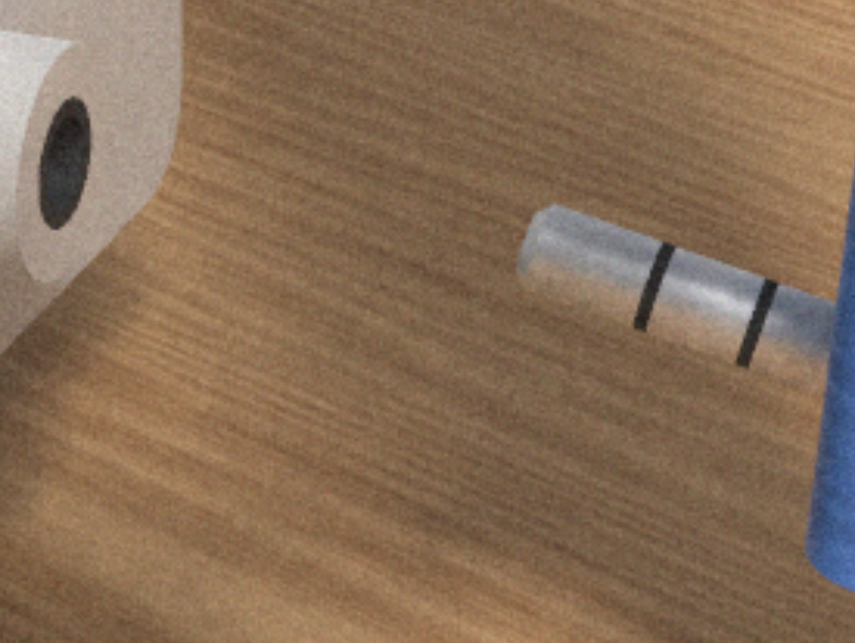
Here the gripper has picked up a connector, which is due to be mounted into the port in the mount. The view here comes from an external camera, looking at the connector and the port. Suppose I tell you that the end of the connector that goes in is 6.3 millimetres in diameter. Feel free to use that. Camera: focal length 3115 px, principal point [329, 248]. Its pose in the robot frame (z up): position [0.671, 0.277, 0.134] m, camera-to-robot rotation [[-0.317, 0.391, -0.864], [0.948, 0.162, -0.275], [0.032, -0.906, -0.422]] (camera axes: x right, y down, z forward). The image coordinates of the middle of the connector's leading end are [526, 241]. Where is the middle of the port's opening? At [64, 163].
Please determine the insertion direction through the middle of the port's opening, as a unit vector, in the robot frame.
[0.00, -1.00, 0.00]
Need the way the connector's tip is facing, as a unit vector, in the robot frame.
[0.03, -0.98, 0.21]
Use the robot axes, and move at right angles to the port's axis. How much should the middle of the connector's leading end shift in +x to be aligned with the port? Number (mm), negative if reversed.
+2.6
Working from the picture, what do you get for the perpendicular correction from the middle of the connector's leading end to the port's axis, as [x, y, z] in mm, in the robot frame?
[2.6, 0.0, 1.4]
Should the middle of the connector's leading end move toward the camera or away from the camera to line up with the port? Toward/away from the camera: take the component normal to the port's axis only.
Toward
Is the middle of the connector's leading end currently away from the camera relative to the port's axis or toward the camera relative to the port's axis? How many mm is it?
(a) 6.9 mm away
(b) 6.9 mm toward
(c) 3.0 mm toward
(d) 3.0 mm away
d
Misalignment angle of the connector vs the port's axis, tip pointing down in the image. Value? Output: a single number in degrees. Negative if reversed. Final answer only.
-10
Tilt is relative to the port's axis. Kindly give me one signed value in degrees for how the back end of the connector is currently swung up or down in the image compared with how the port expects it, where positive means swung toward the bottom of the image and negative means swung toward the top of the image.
+10°
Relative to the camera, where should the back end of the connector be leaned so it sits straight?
Toward the camera
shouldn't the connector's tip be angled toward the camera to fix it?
no
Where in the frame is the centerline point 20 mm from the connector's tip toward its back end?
[798, 338]
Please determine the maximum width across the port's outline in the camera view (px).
97 px
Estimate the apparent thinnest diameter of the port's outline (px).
35 px
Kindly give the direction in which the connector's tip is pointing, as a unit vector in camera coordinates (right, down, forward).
[-0.93, -0.33, 0.15]
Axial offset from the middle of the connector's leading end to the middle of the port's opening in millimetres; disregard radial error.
33.9 mm
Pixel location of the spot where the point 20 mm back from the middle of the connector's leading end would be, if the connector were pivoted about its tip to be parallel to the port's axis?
[809, 288]
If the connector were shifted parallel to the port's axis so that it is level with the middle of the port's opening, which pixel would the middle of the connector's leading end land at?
[79, 166]
